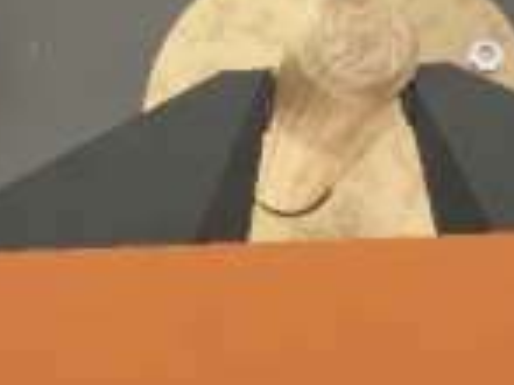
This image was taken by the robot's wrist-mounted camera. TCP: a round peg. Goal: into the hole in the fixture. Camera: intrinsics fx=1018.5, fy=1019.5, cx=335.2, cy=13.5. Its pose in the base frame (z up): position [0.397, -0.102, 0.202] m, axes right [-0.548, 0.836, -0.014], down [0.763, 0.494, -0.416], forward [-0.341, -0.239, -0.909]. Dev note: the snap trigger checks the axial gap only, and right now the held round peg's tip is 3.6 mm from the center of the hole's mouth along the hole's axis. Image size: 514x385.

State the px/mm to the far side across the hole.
5.4
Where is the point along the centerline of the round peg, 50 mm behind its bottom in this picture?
(341, 70)
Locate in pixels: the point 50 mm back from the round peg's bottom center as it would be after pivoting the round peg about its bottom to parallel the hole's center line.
(263, 64)
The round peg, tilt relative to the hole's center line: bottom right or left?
left
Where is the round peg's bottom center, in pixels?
(285, 169)
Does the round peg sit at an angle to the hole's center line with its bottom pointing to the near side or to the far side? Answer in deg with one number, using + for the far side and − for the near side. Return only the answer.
3.1
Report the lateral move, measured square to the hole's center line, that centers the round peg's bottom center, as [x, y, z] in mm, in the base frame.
[-0.7, 0.4, 0.0]
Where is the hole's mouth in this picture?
(291, 173)
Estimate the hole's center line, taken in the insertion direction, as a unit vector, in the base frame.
[0.00, 0.00, -1.00]
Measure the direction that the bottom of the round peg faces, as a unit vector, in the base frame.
[0.10, -0.18, -0.98]
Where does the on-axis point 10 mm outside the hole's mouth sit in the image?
(288, 157)
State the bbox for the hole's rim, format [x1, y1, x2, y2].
[246, 130, 335, 217]
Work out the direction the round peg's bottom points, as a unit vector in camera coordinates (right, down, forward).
[-0.19, 0.40, 0.90]
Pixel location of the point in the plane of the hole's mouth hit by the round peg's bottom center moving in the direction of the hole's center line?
(287, 174)
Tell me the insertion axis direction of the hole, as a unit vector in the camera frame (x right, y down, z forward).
[0.01, 0.42, 0.91]
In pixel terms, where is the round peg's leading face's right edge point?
(318, 164)
